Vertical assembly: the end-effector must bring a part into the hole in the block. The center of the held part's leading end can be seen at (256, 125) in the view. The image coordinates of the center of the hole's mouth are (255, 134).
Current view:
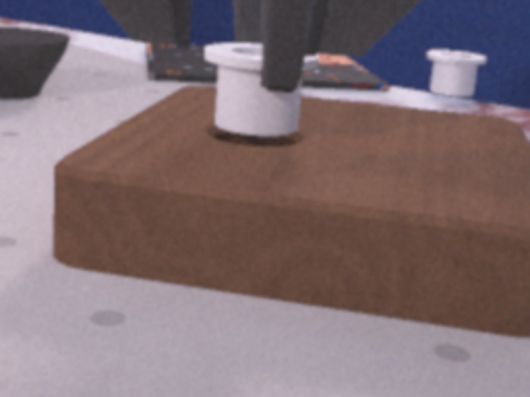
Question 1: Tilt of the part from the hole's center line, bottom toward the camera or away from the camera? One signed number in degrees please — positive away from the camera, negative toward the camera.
0.0
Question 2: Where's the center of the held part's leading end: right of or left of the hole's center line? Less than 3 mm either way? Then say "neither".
neither
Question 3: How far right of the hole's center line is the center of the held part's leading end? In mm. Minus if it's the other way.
0.1
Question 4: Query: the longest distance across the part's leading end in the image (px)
82 px
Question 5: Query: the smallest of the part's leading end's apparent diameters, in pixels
18 px
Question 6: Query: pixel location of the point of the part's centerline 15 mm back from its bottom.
(261, 59)
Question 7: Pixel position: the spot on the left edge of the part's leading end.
(215, 122)
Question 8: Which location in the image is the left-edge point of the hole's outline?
(212, 130)
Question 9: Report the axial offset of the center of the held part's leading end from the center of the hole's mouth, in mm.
2.1 mm
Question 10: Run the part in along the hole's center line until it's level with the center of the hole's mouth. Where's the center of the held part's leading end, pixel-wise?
(255, 134)
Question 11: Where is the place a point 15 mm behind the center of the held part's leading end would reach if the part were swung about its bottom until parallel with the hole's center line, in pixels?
(261, 59)
